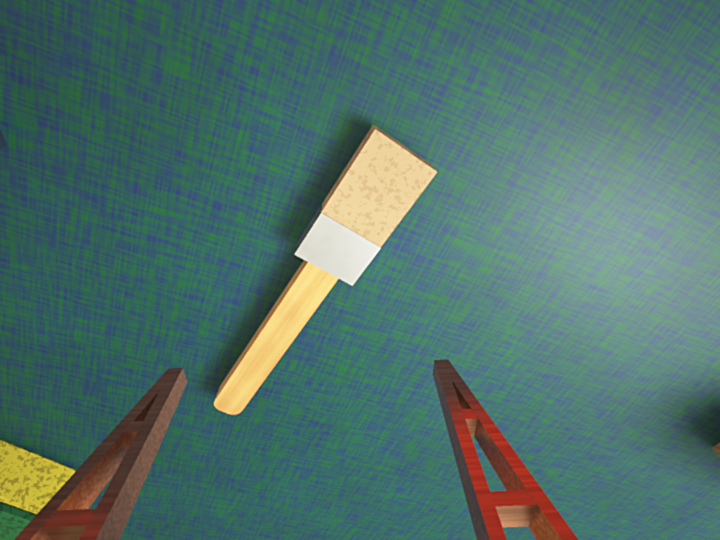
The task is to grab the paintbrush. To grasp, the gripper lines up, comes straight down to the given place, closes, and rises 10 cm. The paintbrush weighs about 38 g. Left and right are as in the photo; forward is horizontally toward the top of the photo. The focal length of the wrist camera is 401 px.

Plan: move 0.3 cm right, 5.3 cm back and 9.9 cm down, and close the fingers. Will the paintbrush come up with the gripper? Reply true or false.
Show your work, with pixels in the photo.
Open fingertips: (269, 318) and (395, 314)
Their height above the table: 0.6 cm
Way in: a finger hits the paintbrush at (268, 327).
Answer: false

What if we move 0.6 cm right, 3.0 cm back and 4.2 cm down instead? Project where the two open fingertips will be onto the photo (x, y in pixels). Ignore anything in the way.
(248, 355) and (420, 350)

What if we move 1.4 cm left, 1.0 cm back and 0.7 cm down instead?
(153, 382) and (381, 375)

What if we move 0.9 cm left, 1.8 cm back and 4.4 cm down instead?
(208, 330) and (385, 325)
